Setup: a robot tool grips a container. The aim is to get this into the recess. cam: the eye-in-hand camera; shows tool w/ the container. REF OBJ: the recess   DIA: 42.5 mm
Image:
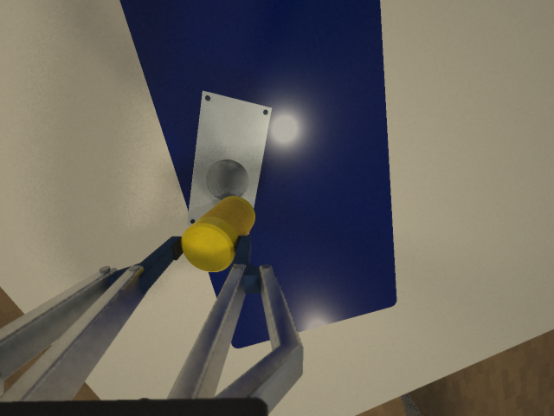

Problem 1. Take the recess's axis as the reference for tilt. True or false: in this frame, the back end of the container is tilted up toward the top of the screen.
False
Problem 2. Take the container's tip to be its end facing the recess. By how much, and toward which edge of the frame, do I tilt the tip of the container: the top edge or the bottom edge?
5° toward the bottom edge
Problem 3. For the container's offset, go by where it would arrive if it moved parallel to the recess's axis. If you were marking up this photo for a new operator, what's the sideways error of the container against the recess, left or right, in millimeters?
Right, 7.7 mm
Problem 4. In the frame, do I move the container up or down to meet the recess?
up
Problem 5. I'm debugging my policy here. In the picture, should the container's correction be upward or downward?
Upward
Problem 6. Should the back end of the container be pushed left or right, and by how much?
Right, 15°
